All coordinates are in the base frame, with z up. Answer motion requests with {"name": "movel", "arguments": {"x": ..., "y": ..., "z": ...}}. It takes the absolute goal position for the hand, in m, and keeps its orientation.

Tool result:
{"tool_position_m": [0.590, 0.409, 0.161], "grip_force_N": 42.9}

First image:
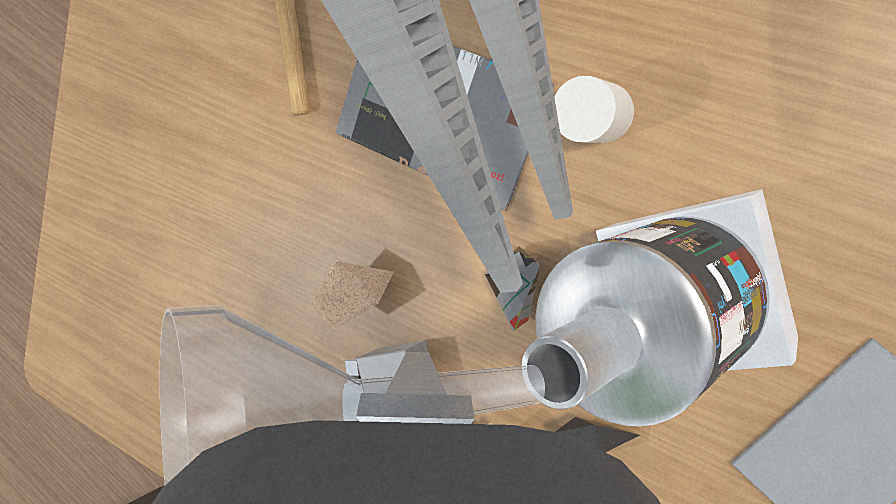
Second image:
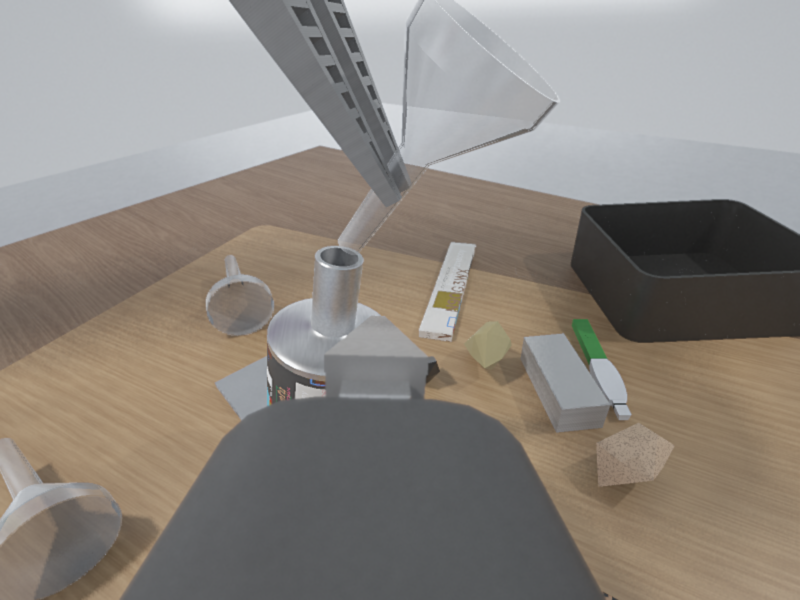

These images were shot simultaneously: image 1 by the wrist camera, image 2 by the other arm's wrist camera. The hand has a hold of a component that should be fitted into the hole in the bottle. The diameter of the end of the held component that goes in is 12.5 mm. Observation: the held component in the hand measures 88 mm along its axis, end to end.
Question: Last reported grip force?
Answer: 42.9 N

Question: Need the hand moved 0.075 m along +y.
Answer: {"name": "movel", "arguments": {"x": 0.590, "y": 0.484, "z": 0.161}}
